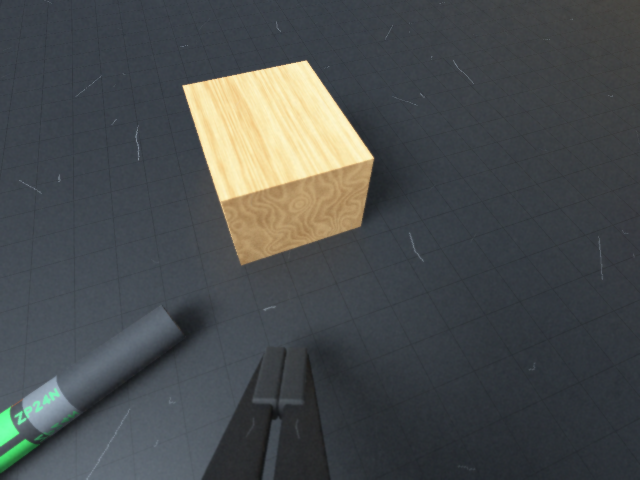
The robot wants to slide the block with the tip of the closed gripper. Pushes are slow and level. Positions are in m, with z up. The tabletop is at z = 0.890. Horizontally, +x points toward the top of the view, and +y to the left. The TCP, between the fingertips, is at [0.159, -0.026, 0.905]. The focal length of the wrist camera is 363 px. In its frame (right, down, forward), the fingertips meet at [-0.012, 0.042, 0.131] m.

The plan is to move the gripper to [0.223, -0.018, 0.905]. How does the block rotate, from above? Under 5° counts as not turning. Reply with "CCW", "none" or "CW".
none

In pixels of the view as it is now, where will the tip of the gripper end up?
[277, 214]

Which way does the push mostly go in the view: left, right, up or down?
up
